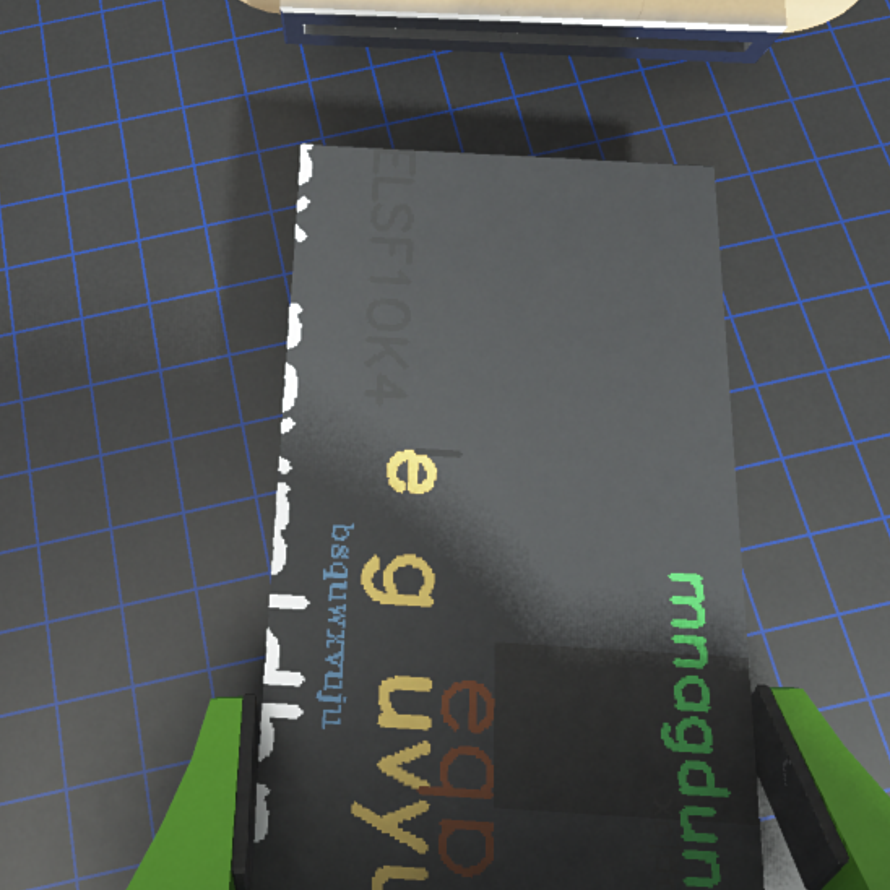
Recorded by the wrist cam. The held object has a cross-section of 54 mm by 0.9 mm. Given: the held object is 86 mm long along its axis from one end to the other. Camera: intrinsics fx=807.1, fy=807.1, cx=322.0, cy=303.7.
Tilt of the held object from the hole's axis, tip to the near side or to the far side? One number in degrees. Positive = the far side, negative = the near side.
0

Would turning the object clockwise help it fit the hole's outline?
No.

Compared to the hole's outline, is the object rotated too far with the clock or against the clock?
with

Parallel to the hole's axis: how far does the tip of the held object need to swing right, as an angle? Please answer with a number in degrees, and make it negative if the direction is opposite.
+1

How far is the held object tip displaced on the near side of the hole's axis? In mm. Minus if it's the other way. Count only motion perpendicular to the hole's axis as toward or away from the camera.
-8.2

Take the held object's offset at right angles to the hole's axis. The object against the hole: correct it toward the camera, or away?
toward the camera

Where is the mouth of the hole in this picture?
(522, 38)

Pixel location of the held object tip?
(506, 155)

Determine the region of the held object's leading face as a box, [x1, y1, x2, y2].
[312, 143, 703, 167]

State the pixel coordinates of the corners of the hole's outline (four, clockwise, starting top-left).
(304, 24), (750, 42), (742, 52), (306, 34)

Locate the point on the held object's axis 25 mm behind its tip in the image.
(506, 341)

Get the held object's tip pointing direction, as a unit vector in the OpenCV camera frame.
[0.06, -0.97, 0.25]

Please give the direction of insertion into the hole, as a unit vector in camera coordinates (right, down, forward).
[0.07, -0.96, 0.26]

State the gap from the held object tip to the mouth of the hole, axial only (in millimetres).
12.1 mm

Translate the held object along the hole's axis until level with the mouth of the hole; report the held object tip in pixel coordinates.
(507, 73)

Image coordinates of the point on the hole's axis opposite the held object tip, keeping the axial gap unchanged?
(521, 125)
